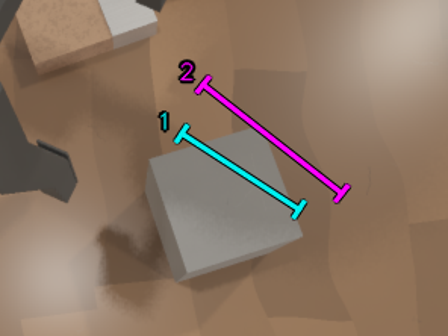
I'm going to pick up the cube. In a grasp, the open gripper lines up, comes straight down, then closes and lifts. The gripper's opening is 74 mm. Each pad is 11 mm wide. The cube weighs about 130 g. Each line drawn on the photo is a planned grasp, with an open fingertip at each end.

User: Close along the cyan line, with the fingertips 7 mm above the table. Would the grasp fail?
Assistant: Yes
